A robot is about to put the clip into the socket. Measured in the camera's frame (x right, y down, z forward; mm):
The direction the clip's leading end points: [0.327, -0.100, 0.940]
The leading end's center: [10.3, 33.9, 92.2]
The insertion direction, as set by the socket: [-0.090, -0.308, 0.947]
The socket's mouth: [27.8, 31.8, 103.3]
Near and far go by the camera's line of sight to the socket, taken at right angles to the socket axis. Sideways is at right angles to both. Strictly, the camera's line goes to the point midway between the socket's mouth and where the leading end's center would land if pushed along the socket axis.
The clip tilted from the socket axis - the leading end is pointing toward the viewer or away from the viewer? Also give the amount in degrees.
21° away
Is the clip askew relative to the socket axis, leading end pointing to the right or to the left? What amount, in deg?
17° right
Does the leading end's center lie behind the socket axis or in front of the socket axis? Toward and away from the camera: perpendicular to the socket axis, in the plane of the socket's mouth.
in front
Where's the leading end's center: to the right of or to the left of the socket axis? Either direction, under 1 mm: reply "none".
left
